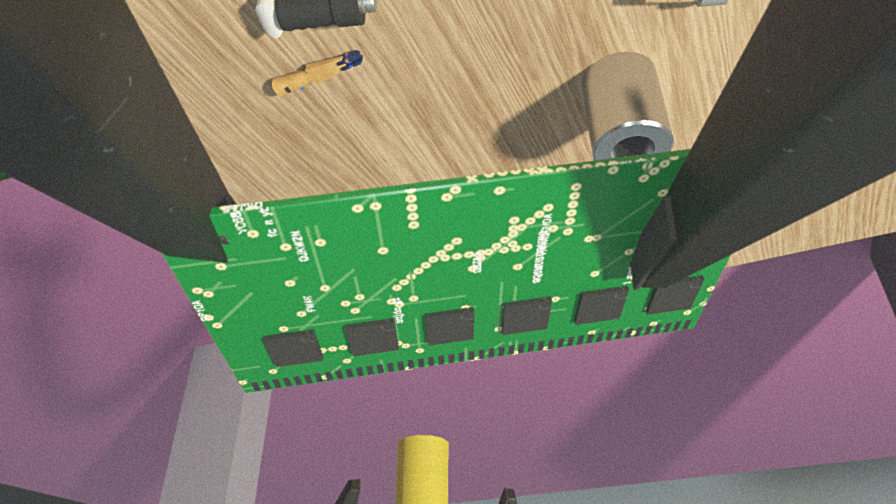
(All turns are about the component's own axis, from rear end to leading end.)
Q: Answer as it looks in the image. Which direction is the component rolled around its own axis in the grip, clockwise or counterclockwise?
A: Counterclockwise
